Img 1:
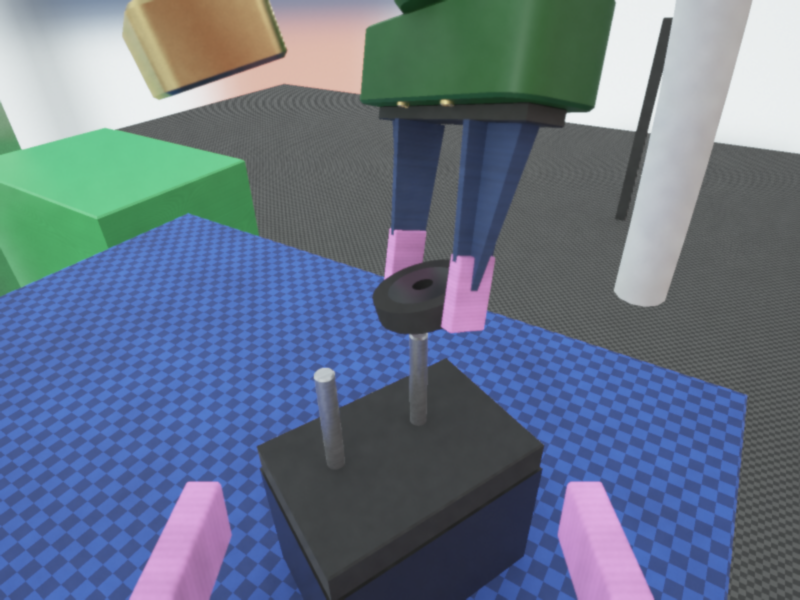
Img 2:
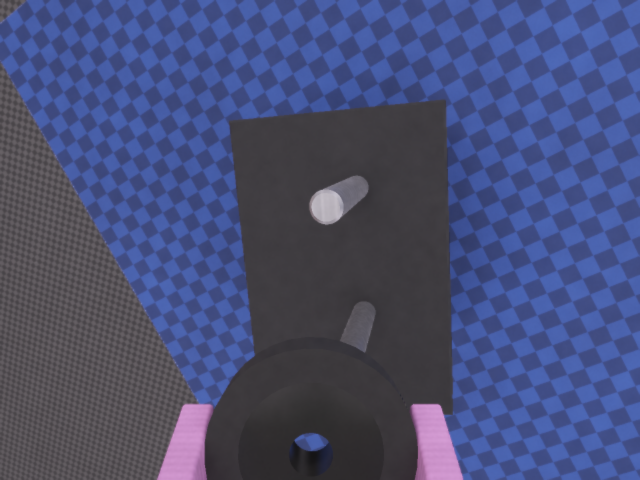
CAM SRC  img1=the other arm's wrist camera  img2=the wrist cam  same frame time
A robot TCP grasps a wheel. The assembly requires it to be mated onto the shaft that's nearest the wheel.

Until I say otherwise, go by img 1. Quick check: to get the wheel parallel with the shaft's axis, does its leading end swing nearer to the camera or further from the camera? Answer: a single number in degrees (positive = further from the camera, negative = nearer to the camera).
5
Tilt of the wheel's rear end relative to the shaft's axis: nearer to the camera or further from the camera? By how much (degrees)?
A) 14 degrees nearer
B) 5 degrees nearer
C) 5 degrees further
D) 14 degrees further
C
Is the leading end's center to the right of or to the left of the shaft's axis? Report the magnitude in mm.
4.5 mm right
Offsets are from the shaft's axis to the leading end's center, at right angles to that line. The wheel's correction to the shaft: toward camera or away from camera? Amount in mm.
Away from camera, 1.5 mm.
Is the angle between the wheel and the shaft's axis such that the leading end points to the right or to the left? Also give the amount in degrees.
15 degrees right
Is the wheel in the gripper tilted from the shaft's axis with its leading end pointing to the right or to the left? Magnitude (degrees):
15 degrees right
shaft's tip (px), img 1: (418, 333)
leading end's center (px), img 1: (428, 305)
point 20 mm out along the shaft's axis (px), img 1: (418, 298)
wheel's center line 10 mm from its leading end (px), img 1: (423, 286)
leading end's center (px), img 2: (311, 431)
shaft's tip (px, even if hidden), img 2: (338, 386)
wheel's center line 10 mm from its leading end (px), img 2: (311, 452)
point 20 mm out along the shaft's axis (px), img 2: (324, 429)
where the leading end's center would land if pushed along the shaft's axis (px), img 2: (325, 395)
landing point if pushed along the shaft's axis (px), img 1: (428, 335)
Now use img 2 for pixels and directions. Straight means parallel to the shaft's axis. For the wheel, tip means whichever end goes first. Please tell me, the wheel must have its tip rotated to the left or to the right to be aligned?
To the right.
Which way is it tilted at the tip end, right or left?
left
